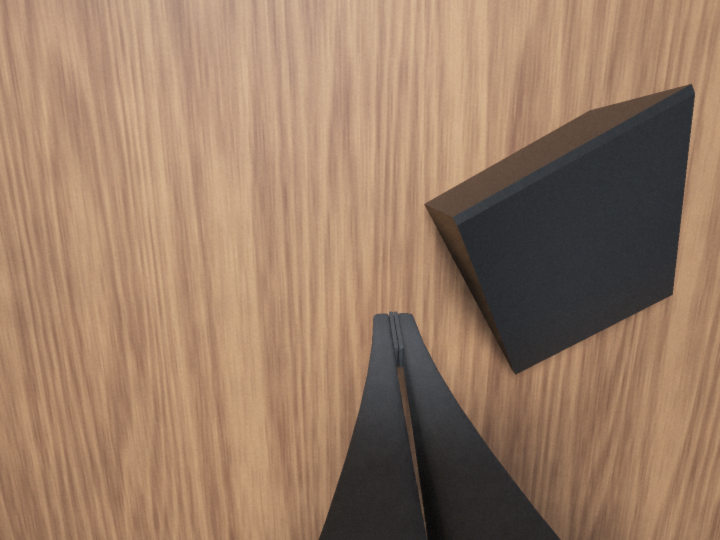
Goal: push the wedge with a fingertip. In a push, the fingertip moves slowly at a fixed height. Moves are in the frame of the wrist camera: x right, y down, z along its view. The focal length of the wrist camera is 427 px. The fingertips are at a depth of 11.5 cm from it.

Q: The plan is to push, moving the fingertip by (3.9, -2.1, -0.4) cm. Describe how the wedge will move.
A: It slides along with almost no turn.

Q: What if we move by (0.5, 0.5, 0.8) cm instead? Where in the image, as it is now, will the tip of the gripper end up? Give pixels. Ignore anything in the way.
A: (407, 334)

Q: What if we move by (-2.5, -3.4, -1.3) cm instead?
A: (293, 183)
